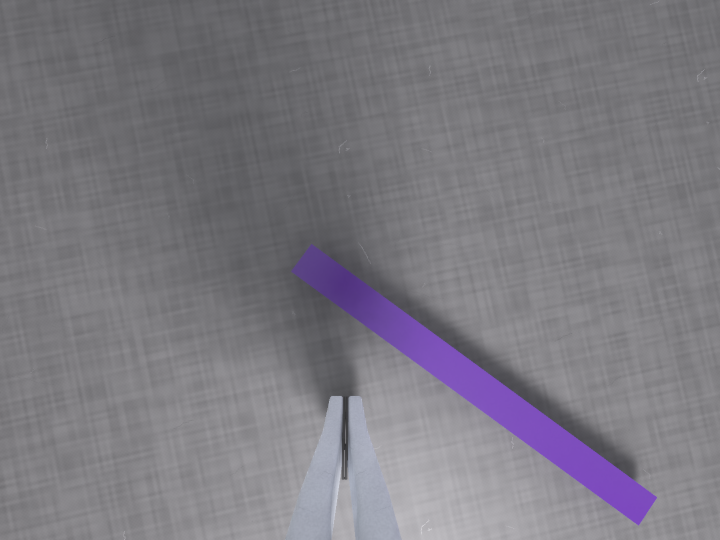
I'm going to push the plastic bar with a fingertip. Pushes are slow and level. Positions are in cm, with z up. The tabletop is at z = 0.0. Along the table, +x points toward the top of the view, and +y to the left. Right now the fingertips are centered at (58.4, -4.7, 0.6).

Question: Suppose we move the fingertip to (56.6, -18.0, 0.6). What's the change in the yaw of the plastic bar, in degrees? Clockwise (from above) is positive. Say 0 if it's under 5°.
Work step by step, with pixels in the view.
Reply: The push goes from (345, 415) to (598, 444).
In the view, it goes mostly right.
The center of mass is at (471, 381).
The push's line passes below the center of mass.
Pushing right, below the center of mass, turns it counterclockwise.
Answer: -13
